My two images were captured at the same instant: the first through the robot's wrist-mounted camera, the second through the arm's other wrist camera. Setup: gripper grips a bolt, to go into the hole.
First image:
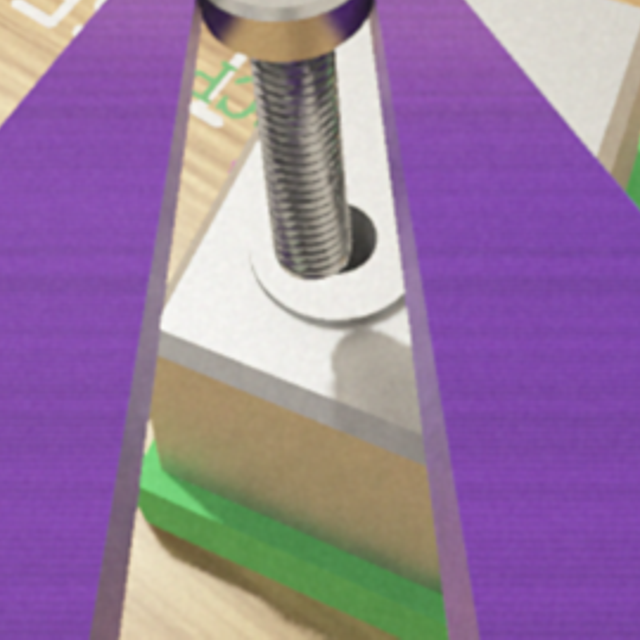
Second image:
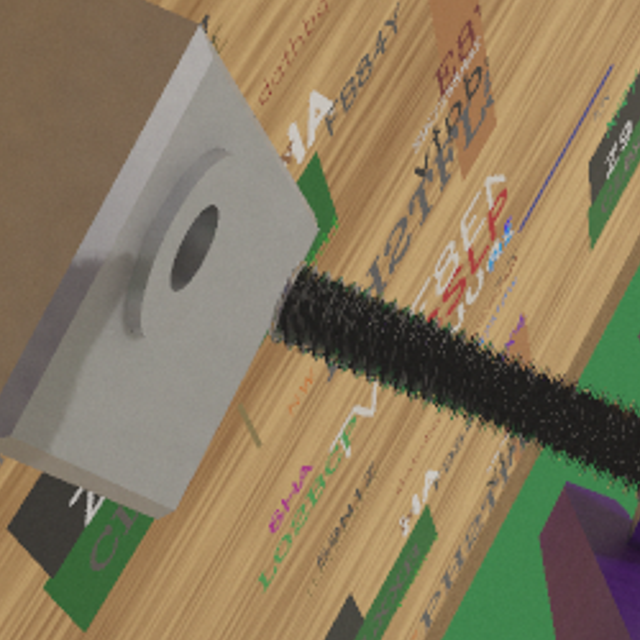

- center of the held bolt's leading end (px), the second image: (285, 300)
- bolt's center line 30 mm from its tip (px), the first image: (290, 33)
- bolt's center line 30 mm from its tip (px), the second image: (610, 438)
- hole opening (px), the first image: (336, 237)
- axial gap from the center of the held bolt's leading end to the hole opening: 13 mm
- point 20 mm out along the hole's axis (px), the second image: (380, 339)
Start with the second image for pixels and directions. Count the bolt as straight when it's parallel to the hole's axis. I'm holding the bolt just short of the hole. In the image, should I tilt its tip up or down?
Up
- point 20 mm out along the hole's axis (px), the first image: (331, 125)
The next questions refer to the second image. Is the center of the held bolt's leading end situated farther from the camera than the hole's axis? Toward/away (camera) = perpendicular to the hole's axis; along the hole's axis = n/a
no
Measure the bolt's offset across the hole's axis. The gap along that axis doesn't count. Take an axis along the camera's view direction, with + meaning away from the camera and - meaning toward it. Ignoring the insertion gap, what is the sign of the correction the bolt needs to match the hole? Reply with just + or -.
+
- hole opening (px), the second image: (194, 248)
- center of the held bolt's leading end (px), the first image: (312, 249)
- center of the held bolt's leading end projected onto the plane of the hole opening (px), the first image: (316, 317)
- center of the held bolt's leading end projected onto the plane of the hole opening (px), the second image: (162, 240)
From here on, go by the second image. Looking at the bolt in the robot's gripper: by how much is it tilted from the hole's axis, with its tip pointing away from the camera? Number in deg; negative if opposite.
-4
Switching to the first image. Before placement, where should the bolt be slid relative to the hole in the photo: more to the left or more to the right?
It should be slid more to the right.
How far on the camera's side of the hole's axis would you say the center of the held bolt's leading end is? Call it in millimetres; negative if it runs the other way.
10
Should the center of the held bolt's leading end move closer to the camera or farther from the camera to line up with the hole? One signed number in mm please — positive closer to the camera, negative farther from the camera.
-10
